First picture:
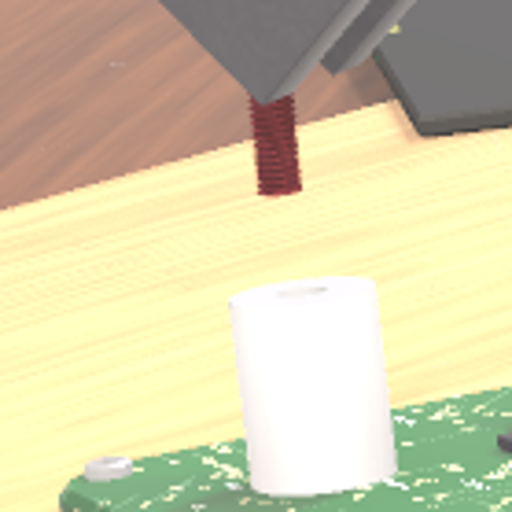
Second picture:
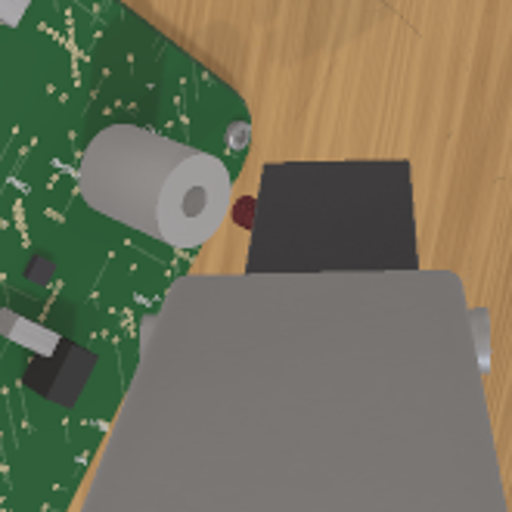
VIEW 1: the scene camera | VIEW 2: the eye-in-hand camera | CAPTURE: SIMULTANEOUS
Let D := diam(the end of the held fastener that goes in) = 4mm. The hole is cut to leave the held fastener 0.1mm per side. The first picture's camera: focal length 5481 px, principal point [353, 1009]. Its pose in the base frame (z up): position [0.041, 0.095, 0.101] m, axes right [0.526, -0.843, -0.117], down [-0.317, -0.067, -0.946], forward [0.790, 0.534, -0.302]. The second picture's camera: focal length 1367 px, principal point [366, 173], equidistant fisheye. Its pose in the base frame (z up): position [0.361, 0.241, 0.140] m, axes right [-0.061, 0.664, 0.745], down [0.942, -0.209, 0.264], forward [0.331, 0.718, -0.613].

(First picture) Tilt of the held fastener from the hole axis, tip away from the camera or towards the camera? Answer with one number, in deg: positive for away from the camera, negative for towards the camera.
1.6
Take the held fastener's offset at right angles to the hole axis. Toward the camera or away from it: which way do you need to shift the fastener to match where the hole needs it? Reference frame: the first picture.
Away
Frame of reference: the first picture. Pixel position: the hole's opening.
[301, 292]
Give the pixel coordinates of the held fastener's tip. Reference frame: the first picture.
[279, 192]
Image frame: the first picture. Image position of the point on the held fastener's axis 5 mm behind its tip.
[274, 132]
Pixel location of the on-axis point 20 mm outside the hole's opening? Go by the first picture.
[273, 54]
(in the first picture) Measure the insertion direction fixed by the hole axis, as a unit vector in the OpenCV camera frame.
[0.12, 0.95, 0.30]
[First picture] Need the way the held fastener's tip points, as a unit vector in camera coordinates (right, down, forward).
[0.09, 0.94, 0.33]
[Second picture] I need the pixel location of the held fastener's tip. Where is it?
[242, 210]
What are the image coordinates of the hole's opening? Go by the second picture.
[194, 201]
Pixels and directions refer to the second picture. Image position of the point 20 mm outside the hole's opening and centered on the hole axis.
[308, 249]
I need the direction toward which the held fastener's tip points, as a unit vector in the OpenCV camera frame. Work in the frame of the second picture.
[-0.72, -0.27, 0.64]
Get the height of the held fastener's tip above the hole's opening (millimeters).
8.8
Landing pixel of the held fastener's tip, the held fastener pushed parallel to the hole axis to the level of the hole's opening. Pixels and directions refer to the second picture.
[194, 190]
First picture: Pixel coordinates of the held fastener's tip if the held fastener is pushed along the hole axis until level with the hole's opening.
[292, 295]
